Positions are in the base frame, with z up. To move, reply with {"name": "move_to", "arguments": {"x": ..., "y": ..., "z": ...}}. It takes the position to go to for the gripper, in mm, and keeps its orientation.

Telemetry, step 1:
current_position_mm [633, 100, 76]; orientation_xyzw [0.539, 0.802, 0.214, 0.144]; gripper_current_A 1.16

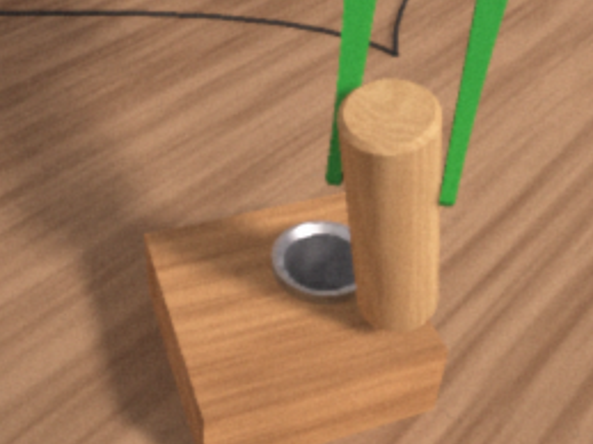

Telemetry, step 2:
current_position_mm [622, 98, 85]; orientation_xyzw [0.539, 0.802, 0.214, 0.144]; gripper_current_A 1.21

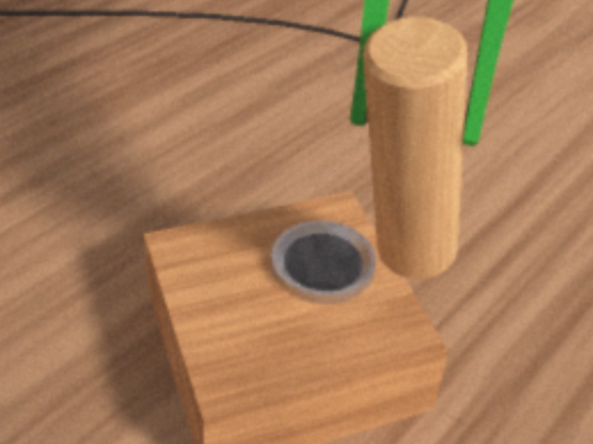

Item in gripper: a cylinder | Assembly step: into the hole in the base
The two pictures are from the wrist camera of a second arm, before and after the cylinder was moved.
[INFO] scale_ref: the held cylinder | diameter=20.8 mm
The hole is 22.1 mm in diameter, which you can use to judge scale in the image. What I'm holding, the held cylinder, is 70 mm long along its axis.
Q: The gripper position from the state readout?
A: [622, 98, 85]
